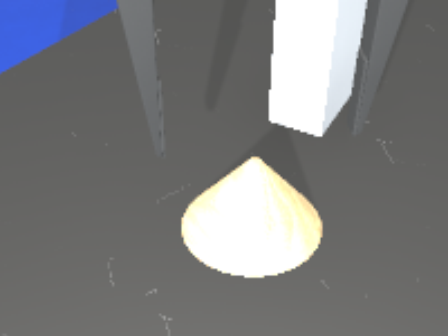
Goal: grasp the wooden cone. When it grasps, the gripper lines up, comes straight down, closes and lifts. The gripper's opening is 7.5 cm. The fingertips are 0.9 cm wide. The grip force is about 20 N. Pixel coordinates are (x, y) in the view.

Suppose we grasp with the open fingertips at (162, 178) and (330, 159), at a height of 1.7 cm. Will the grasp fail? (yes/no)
yes
